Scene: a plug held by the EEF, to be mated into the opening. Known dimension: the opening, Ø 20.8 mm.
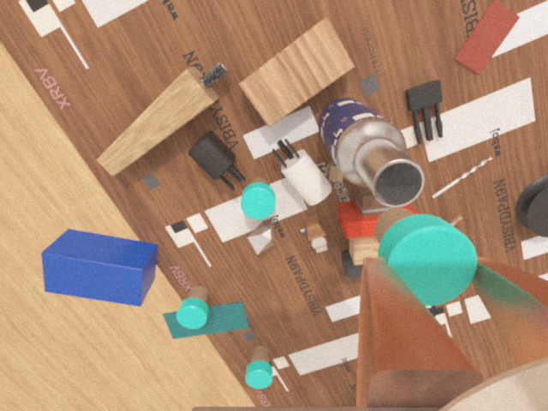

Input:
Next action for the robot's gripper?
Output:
Tilt the plug's tail end 8 deg toward the bottom of the picture, pivoting on its tip. Move the plug 0.55 cm to the right and 1.22 cm toward the top of the picture. Then guide it straight in.
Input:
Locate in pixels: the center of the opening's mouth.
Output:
[398, 184]
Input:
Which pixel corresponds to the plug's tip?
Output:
[396, 228]
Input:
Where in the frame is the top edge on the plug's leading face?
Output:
[398, 207]
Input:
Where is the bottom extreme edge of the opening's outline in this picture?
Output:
[395, 205]
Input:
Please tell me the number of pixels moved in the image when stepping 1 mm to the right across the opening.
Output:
2.2
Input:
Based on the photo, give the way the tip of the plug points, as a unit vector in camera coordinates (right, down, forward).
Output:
[0.03, -0.28, 0.96]
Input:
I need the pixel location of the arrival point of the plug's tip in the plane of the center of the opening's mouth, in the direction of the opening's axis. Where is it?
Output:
[382, 208]
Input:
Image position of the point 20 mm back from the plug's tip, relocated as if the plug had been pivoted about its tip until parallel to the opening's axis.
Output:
[414, 255]
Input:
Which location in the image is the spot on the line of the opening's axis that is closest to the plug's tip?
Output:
[414, 201]
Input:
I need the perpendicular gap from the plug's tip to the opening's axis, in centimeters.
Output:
1.34
